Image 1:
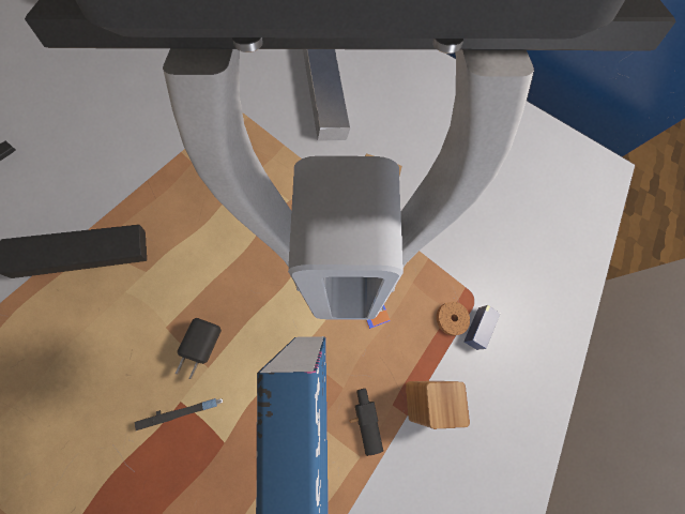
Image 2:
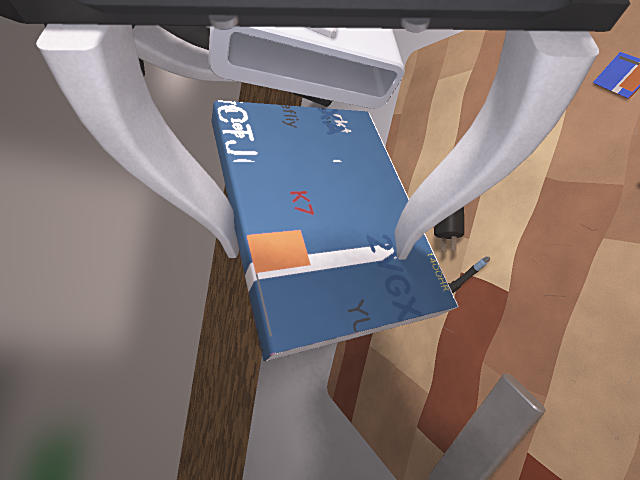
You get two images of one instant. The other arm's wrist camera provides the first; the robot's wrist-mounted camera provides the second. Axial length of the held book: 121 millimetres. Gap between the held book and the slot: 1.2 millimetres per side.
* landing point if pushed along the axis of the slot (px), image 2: [293, 93]
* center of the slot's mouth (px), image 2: [316, 69]
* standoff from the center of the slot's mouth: 19 mm
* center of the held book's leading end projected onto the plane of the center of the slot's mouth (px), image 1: [304, 300]
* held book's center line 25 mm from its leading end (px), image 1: [302, 418]
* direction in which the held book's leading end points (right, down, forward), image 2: [-0.28, -0.88, 0.39]
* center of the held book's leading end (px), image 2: [295, 117]
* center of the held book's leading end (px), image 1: [302, 348]
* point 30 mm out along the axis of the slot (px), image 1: [350, 381]
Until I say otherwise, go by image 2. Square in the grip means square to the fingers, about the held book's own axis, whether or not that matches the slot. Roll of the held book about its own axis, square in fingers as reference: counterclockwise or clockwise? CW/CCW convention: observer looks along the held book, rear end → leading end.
clockwise
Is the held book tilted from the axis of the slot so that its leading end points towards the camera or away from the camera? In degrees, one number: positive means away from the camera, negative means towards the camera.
-3
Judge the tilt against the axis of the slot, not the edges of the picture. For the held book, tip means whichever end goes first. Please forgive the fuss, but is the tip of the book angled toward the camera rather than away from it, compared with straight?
Yes
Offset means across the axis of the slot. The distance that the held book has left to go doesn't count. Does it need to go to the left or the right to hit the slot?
right
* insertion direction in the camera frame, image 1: [0.01, -0.96, 0.29]
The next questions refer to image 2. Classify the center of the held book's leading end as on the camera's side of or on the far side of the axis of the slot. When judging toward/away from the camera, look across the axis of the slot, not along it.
far side
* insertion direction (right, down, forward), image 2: [-0.10, -0.90, 0.43]
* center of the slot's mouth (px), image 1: [350, 304]
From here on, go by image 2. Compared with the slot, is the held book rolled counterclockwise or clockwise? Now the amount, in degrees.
1° clockwise
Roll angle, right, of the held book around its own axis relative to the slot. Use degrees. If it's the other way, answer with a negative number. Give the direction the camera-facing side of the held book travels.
+1
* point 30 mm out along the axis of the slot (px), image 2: [322, 109]
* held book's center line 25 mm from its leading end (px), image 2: [308, 152]
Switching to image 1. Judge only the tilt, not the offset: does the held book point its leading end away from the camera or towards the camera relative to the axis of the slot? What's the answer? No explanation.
towards
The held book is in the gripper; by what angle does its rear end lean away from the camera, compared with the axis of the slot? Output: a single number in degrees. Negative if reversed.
+10
